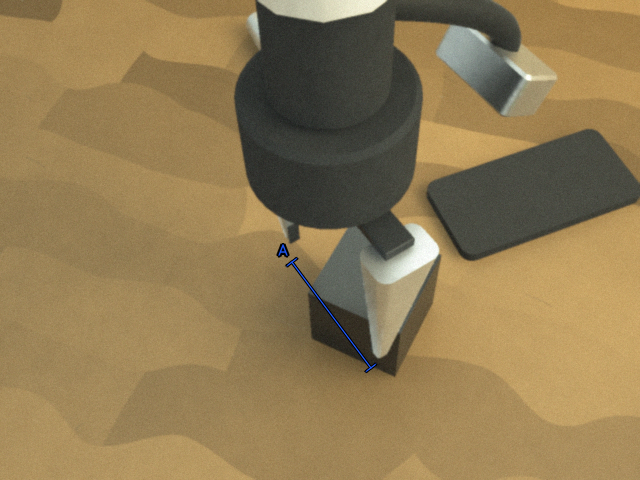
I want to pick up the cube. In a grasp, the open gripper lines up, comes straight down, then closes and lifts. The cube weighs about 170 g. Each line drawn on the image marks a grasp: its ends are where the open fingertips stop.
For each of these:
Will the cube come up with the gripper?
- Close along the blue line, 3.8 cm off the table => No
